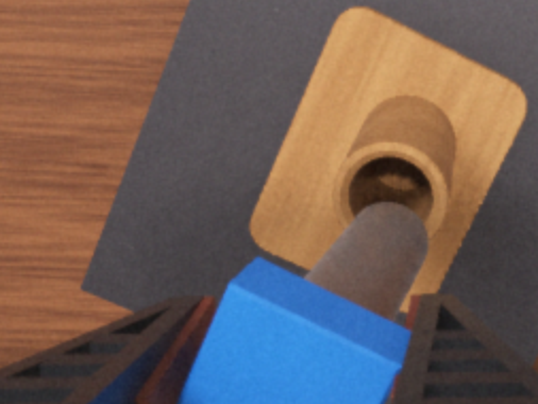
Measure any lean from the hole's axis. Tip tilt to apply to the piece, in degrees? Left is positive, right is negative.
+5°

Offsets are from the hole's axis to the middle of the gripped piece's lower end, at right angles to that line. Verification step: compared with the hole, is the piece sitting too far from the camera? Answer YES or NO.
YES

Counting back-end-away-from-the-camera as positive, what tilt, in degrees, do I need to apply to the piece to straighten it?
2 degrees

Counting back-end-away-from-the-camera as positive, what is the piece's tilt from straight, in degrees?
-2 degrees

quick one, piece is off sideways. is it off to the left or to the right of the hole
to the right

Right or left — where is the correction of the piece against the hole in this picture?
Left

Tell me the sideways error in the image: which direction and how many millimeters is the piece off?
Right, 2 mm
